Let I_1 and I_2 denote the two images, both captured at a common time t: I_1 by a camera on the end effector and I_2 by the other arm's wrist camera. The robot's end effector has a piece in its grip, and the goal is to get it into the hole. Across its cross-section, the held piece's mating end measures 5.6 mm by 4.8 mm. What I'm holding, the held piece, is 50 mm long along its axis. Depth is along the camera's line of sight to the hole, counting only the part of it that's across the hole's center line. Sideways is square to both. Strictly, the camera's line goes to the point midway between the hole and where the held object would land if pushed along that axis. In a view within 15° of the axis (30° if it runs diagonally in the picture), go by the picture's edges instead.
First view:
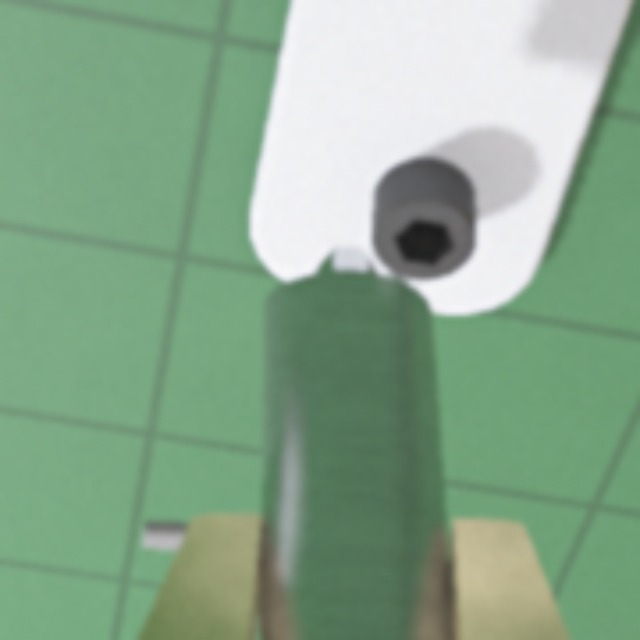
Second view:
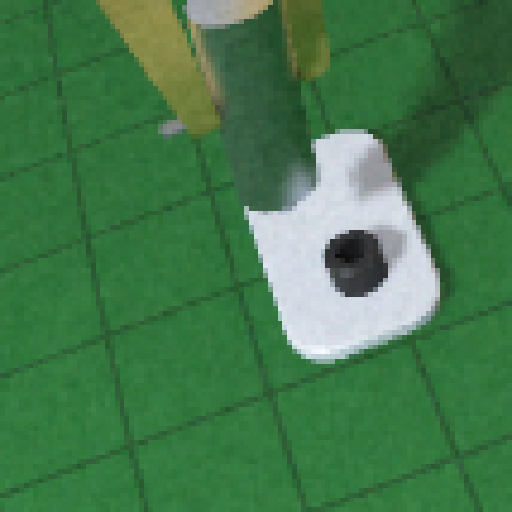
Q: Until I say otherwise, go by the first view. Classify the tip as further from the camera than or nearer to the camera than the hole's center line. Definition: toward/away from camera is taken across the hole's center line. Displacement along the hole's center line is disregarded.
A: nearer
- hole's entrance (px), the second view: [351, 250]
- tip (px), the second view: [283, 203]
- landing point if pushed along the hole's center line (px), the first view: [350, 183]
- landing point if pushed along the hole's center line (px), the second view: [300, 246]

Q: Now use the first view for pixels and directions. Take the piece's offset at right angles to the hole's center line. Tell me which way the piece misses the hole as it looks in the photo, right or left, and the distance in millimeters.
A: Left, 6.8 millimeters
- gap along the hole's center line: 11.1 mm
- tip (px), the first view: [346, 261]
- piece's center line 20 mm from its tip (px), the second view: [264, 129]
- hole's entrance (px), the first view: [424, 242]
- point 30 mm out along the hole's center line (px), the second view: [307, 127]
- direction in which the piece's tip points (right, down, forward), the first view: [-0.01, -0.80, 0.60]

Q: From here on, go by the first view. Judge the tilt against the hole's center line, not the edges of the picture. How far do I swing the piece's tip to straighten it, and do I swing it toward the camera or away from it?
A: 9°, away from the camera

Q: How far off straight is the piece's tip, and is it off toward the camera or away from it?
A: 9°, toward the camera

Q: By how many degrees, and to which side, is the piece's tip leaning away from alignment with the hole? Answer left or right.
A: 3 degrees, left
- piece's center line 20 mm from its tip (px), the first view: [352, 453]

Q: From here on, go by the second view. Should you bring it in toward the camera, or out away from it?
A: In toward the camera

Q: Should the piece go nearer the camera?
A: Yes
